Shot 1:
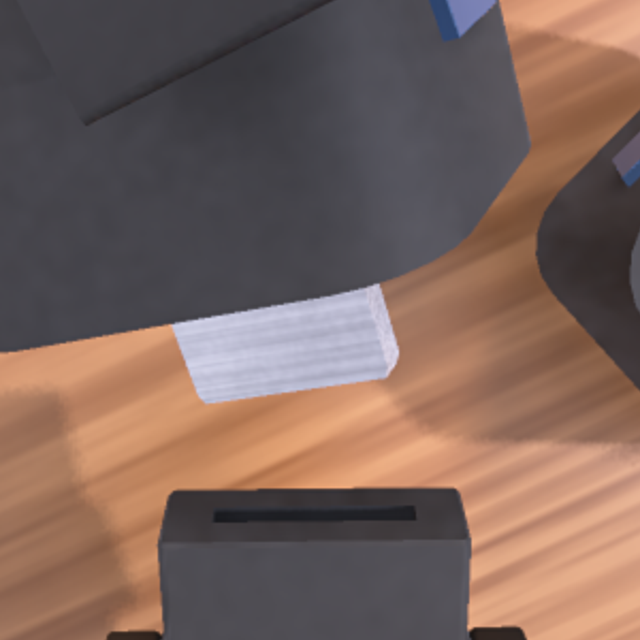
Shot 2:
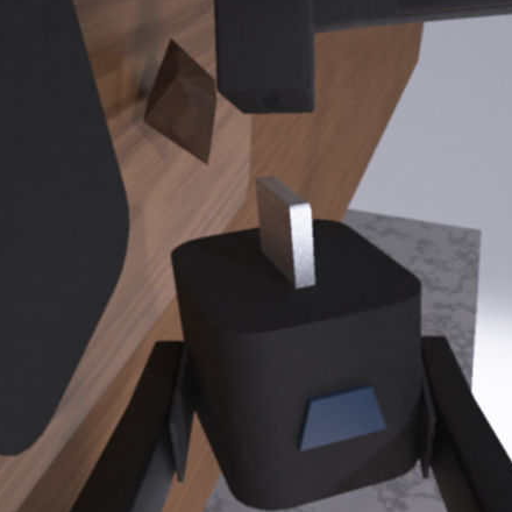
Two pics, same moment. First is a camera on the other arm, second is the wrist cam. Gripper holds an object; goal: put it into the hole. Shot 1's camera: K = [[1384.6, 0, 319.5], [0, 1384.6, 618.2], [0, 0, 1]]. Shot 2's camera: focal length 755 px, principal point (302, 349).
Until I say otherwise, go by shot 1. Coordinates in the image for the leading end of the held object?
(299, 383)
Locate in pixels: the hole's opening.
(314, 513)
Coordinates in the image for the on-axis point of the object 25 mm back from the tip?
(202, 96)
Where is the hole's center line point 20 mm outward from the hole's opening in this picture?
(311, 299)
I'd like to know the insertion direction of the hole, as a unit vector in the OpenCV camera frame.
[0.01, 0.88, 0.48]
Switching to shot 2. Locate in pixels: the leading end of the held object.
(280, 190)
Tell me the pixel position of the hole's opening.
(271, 104)
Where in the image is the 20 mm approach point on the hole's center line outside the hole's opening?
(273, 235)
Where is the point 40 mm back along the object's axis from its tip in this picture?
(297, 402)
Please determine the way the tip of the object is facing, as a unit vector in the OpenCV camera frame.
[-0.06, -0.88, -0.47]
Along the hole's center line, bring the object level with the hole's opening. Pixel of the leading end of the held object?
(279, 105)
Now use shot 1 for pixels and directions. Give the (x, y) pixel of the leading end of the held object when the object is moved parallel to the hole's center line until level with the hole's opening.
(301, 519)
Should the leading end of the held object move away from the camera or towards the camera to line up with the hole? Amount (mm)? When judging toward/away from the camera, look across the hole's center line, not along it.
Away, 1.1 mm
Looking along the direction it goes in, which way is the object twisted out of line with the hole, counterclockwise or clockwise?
It's twisted 22° clockwise out of line.
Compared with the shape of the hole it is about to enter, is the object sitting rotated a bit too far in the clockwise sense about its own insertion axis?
Yes
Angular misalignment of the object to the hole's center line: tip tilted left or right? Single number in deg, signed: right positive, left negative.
17
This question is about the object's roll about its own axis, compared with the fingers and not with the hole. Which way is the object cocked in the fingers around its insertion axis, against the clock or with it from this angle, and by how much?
With the clock, 19°
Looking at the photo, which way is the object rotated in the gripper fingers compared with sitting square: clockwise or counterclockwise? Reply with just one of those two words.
clockwise
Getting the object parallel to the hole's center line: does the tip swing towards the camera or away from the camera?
Towards
